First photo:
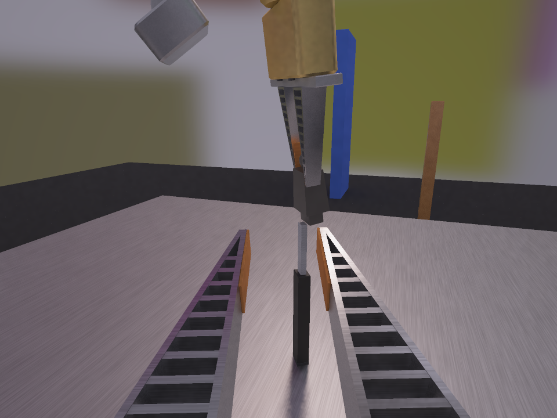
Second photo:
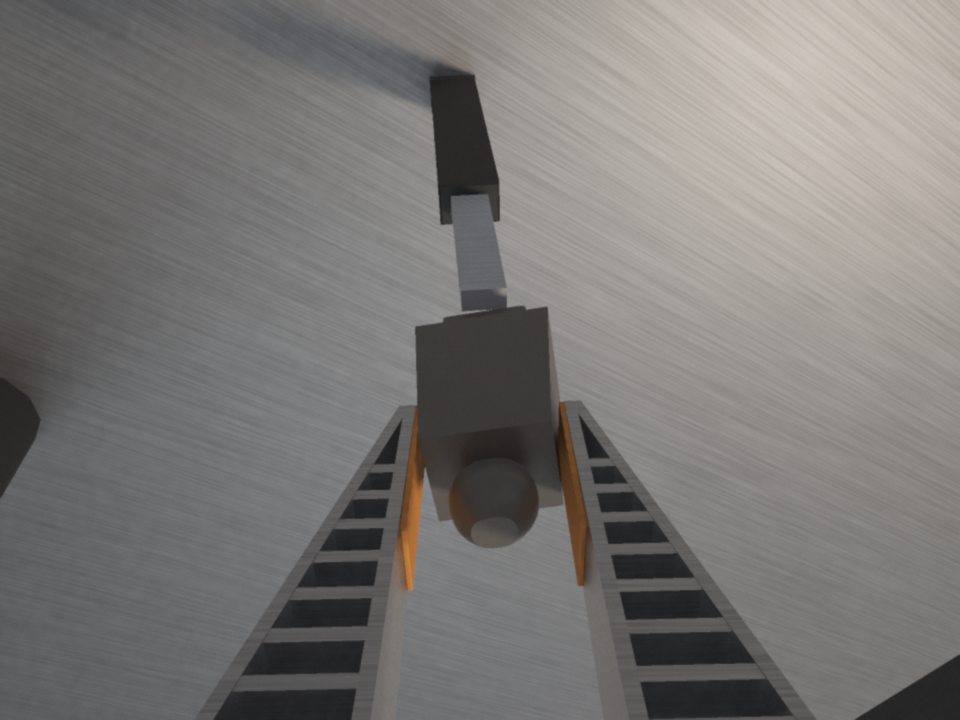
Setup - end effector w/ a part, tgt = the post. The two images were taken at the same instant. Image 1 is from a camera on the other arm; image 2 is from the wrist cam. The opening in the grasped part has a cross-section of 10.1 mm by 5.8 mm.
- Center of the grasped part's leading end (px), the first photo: [312, 220]
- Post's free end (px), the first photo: [302, 223]
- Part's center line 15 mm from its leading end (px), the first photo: [310, 204]
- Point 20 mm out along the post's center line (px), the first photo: [303, 200]
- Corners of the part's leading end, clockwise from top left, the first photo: [300, 218], [314, 215], [323, 222], [309, 226]
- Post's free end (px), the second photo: [484, 299]
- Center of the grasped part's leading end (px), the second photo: [488, 338]
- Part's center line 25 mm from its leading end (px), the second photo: [490, 402]
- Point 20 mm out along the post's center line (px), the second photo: [492, 357]
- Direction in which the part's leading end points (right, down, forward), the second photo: [0.00, -0.49, 0.87]
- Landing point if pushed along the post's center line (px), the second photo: [488, 333]
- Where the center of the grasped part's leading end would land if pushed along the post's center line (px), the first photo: [312, 222]

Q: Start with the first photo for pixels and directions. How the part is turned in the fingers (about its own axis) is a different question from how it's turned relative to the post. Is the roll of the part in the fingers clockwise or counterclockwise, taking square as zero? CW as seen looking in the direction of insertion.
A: Counterclockwise

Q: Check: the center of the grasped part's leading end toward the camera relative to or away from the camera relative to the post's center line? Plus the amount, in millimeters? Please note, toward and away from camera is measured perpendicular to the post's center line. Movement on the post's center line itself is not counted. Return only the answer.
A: 3.3 mm away

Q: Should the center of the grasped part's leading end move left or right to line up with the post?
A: Left

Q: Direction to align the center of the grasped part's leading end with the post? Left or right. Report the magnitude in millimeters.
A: 7.9 mm left

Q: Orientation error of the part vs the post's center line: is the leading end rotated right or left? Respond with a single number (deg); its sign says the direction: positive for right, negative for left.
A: 5.7

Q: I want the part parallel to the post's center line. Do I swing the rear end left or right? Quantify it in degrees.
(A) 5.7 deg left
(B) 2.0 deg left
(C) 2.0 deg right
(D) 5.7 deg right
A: D

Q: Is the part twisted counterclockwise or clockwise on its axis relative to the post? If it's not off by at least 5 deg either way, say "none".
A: Counterclockwise

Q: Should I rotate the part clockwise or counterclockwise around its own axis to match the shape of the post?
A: Clockwise

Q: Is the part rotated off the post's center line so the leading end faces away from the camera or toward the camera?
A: Away

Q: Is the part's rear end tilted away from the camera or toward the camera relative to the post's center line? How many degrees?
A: 6.1 deg toward

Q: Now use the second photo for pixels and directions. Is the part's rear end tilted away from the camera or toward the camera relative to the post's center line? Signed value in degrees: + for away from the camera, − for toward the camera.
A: -7.7

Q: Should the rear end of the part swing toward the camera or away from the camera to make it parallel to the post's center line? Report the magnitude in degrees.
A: 7.7 deg away
